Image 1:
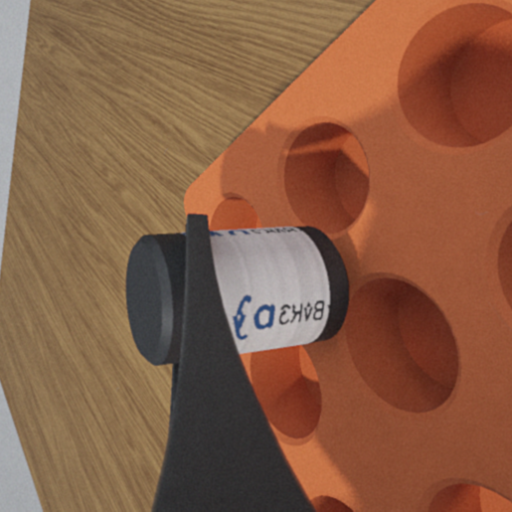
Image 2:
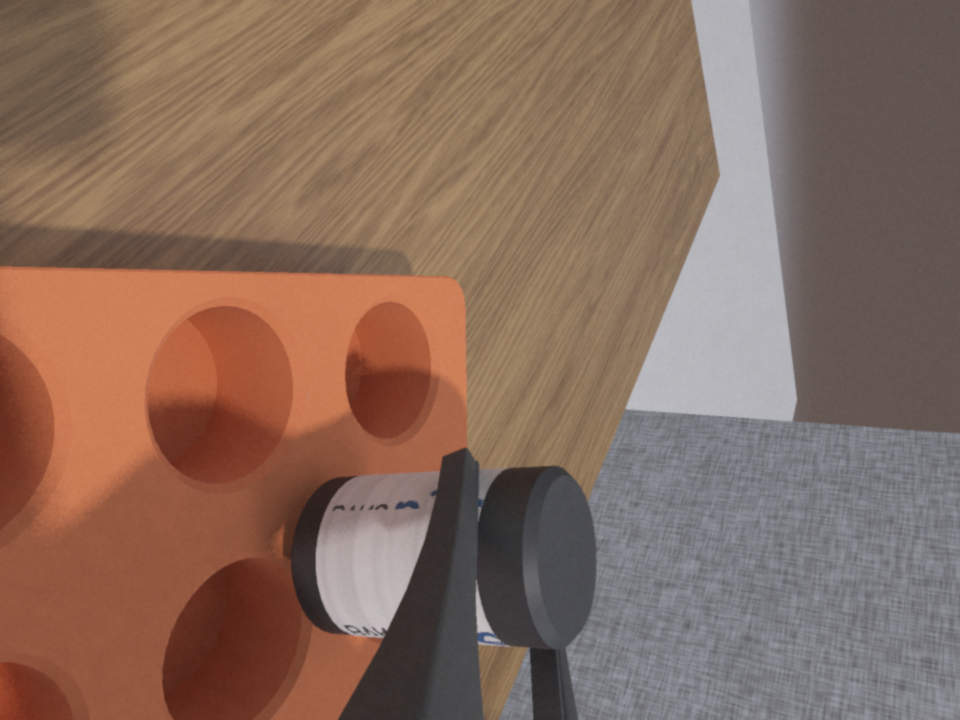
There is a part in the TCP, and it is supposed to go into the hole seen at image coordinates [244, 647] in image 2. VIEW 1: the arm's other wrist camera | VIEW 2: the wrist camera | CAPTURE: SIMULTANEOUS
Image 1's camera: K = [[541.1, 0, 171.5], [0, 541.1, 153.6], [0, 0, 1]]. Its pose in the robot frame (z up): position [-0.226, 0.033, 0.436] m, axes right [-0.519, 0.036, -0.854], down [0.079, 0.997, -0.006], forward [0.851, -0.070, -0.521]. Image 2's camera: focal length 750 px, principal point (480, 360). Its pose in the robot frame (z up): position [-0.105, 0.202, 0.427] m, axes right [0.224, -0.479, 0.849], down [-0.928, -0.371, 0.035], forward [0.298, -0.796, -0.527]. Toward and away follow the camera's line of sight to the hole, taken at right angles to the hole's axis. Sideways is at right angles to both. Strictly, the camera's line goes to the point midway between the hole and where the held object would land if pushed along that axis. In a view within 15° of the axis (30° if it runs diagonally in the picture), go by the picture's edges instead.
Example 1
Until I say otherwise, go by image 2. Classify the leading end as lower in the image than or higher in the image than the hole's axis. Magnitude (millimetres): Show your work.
Leading end at (337, 553), hole at (244, 647)
Gap along the axis ≈ 4.6 mm
Pushed straight in, it lands at (322, 549)
Its miss has a component of 114.7 px up in the image
Scale that way ≈ 4.81 px/mm
Offset = 114.7 / 4.81 = 23.8 mm
=> 23.8 mm higher
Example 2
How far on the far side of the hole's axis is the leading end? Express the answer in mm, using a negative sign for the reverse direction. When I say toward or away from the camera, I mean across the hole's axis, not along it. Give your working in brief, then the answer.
Image 2: leading end at (337, 553), hole at (244, 647)
Image 1: leading end at (316, 281), hole at (391, 344)
Let g be the gap along the axis, d the offset away from image 2's camera, and s the offset downward in image 2
s ≈ -23.8 mm
In image 2 it looks 11.2 mm out along the axis: 0.71 g + 0.7 d + 0.07 s = 11.2
In image 1 it looks 14.3 mm out along the axis: 0.64 g - 0.36 d - 0.68 s = 14.3
Solving: g = 4.7 mm, d = 13.6 mm
=> 13.6
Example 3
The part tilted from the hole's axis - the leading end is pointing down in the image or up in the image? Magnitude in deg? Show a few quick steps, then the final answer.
Leading end at (337, 553)
50 mm back along its center line: (534, 554)
If it were straight, that would be at (527, 596)
The difference has a component of 42.8 px up in the image
At about 5.18 px/mm, that's 42.8 / 5.18 = 8.3 mm
Its rear end leans asin(8.3 / 50) = 10° that way, so its leading end points down in the image
=> 10° down
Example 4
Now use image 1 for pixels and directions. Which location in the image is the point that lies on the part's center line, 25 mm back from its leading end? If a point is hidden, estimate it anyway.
(246, 288)
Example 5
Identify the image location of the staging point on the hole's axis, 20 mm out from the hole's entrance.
(342, 358)
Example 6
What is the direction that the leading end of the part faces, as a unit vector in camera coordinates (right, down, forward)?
[0.93, 0.00, 0.37]
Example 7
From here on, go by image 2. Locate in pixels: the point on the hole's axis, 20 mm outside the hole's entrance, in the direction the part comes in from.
(314, 671)
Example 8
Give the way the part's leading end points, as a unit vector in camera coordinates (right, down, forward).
[-0.88, 0.11, 0.46]
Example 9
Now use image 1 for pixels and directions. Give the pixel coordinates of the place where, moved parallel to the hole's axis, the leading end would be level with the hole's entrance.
(326, 279)
